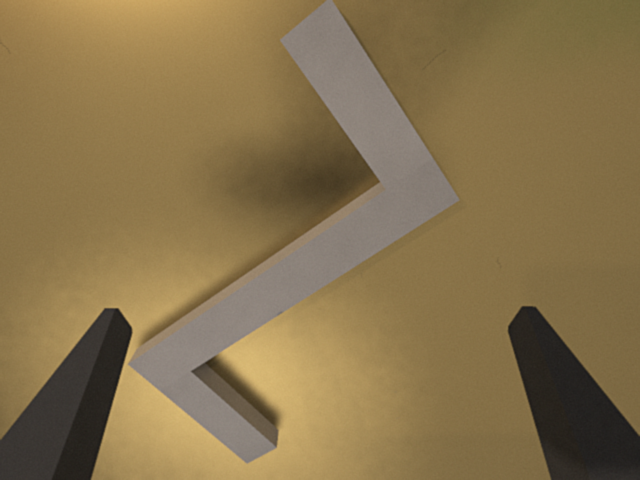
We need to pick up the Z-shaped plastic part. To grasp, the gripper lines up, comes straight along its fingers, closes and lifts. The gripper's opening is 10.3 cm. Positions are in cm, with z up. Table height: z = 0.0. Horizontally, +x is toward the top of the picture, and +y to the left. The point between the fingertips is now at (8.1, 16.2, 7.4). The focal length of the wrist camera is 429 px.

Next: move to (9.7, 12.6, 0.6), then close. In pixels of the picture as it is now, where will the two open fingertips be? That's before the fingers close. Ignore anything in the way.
(278, 182) and (539, 181)

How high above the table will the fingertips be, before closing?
0.6 cm

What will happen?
It's held firmly, and lifts cleanly.

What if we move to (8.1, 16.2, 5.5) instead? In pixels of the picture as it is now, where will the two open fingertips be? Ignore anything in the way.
(151, 280) and (488, 278)

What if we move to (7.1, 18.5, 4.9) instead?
(92, 299) and (406, 298)

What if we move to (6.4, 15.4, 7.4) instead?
(163, 367) and (529, 365)
